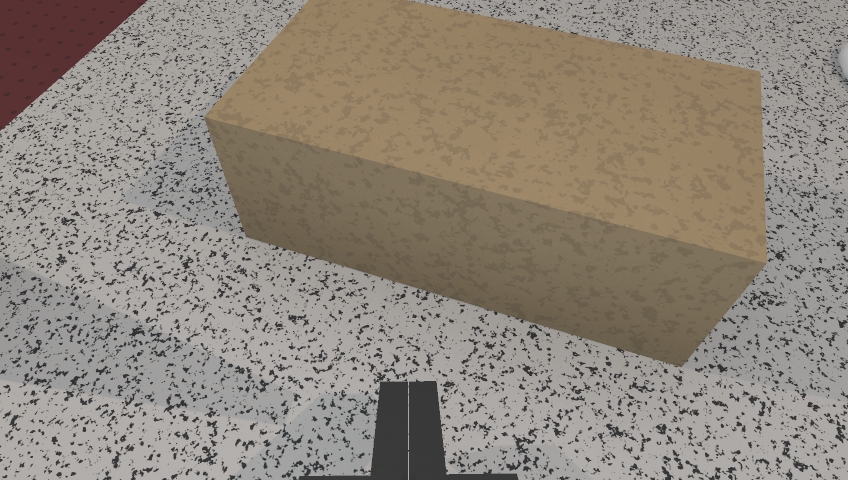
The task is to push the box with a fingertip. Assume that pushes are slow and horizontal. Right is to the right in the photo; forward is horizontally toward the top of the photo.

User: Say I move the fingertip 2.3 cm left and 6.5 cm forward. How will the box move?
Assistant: It slides, and turns clockwise by about 15° (seen from above).
